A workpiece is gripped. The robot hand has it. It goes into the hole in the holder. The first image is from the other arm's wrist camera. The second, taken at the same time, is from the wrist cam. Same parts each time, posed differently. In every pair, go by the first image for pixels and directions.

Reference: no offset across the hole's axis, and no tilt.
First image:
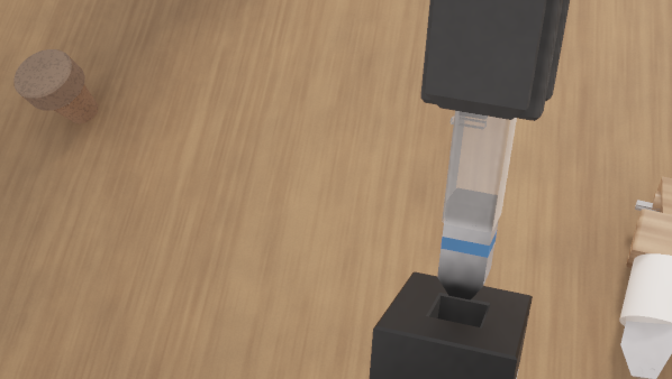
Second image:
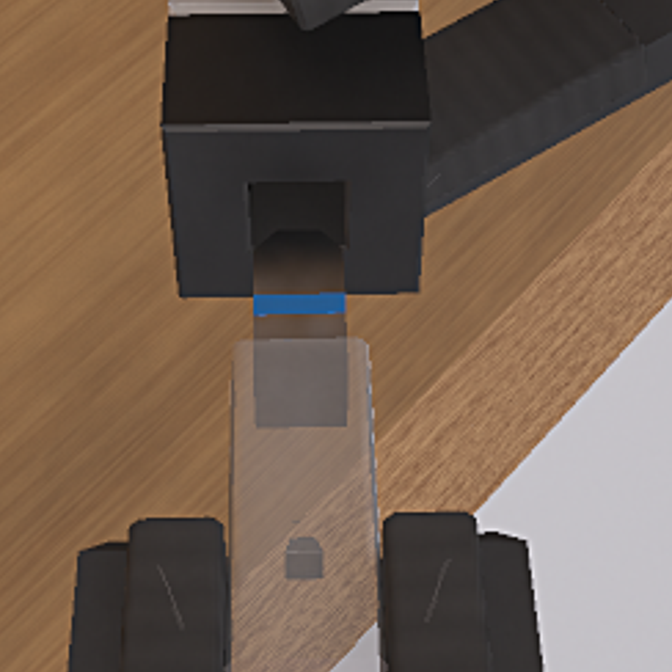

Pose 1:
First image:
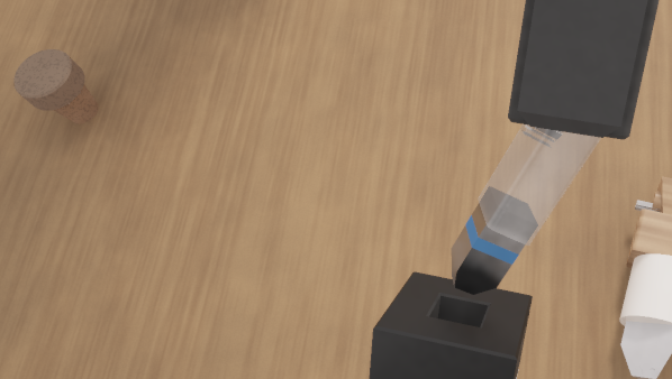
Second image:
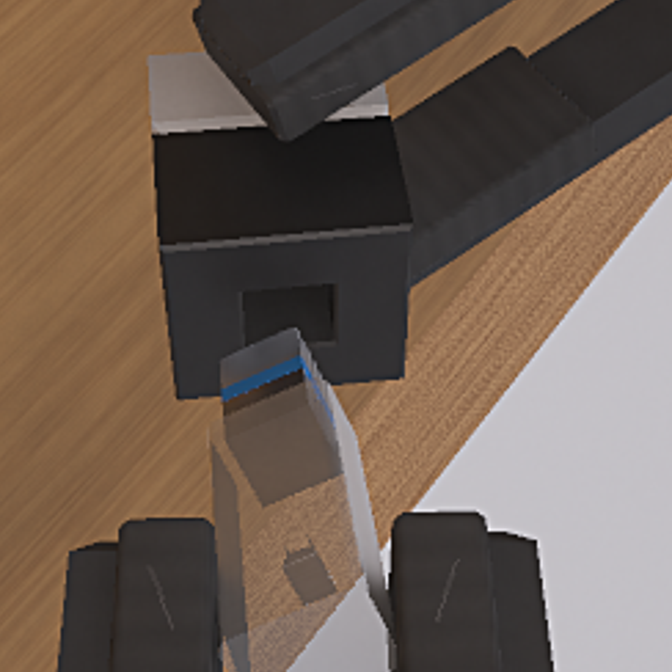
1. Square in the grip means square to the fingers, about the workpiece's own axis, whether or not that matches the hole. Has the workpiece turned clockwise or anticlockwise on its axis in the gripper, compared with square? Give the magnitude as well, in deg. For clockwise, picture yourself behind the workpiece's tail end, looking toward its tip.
23 degrees anticlockwise

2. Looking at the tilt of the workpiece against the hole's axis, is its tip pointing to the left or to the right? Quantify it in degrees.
22 degrees left

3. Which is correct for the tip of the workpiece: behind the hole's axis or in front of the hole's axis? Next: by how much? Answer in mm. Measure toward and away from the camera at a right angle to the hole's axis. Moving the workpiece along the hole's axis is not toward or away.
1.9 mm behind

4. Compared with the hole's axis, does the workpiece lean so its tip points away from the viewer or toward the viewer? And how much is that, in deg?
2 degrees away

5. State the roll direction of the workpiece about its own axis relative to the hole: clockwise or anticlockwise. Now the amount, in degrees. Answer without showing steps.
21 degrees anticlockwise
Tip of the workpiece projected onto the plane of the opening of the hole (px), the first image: (459, 303)
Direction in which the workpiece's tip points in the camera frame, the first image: [-0.48, 0.77, 0.42]
